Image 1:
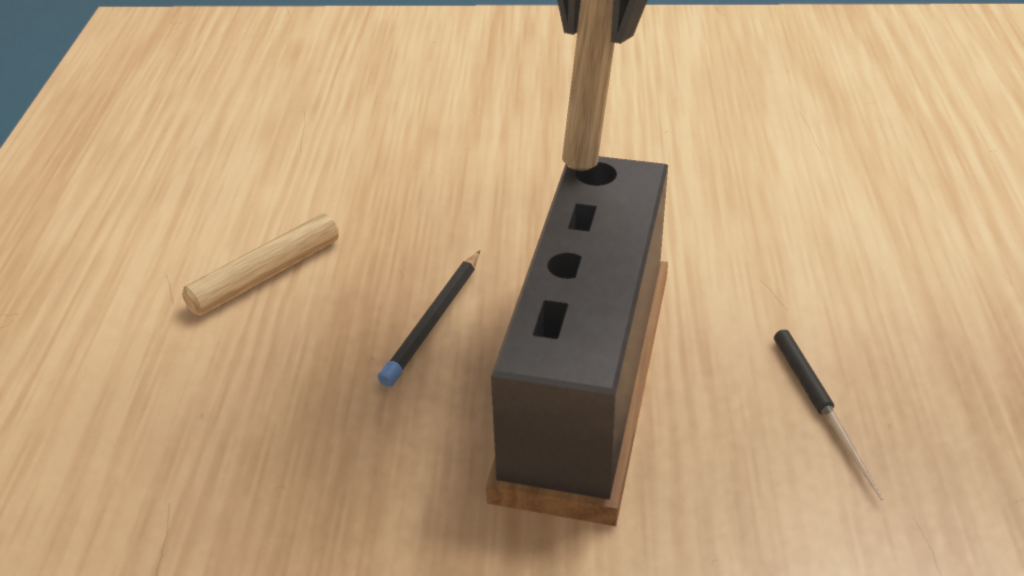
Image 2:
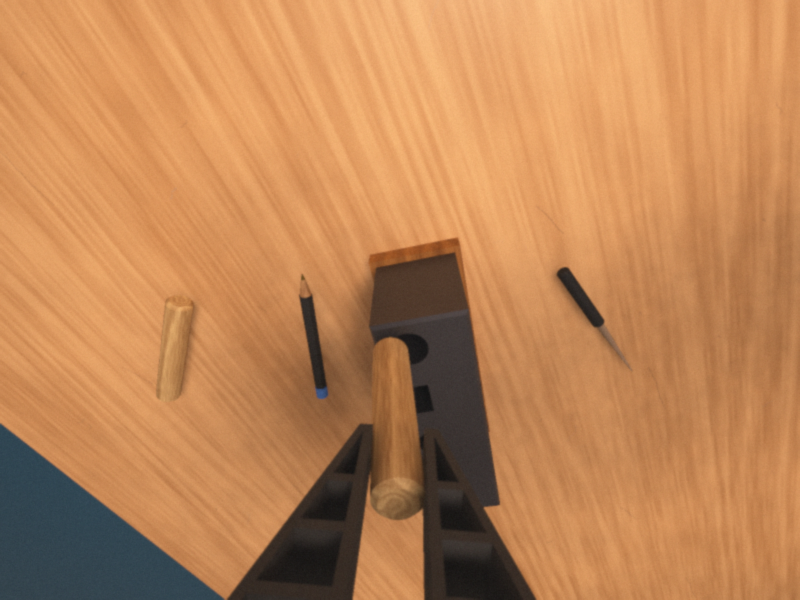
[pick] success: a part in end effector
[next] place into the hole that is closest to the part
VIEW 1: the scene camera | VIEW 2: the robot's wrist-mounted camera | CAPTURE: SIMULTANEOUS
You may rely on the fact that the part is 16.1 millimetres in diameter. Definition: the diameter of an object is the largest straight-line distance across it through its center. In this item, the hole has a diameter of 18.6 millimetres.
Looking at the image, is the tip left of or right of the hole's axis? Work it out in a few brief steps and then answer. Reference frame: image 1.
Tip at (579, 163), hole at (596, 173)
Gap along the axis ≈ 2.4 mm
Pushed straight in, it lands at (579, 168)
Its miss has a component of 17.0 px left
Scale that way ≈ 2.25 px/mm
Offset = 17.0 / 2.25 = 7.6 mm
Answer: left
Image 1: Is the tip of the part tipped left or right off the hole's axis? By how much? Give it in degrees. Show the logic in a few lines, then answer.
Tip at (579, 163)
50 mm back along its center line: (593, 59)
If it were straight, that would be at (581, 64)
The difference has a component of 12.0 px right
At about 2.4 px/mm, that's 12.0 / 2.4 = 5.0 mm
Its back end leans asin(5.0 / 50) = 6° that way, so its tip points left
Answer: 6° left
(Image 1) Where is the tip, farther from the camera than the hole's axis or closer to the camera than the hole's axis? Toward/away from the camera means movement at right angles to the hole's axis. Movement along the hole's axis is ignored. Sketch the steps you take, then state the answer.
Image 1: tip at (579, 163), hole at (596, 173)
Image 2: tip at (390, 350), hole at (408, 349)
Let g be the gap along the axis, d the offset away from image 1's camera, and s the offset to the right in image 1
s ≈ -7.6 mm
In image 1 it looks 4.2 mm out along the axis: 0.82 g + 0.58 d + 0.01 s = 4.2
In image 2 it looks 0.5 mm out along the axis: 0.62 g - 0.74 d - 0.28 s = 0.5
Solving: g = 2.3 mm, d = 4.1 mm
Answer: farther
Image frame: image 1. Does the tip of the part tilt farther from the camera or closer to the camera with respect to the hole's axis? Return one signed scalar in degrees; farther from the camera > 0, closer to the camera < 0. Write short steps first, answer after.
If it were straight, the part would be seen about 55° from end-on
It's seen about 62° from end-on
Its back end leans 62 - 55 = 7° farther from the camera, so its tip points closer to the camera
Answer: -7
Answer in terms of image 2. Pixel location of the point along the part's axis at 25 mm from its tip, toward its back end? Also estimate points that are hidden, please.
(392, 382)
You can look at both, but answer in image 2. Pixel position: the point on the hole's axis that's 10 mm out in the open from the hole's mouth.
(409, 363)
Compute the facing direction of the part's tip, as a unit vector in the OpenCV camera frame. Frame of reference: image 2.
[-0.03, -0.40, 0.92]
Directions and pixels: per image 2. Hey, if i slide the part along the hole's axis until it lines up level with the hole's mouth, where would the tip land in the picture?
(390, 347)
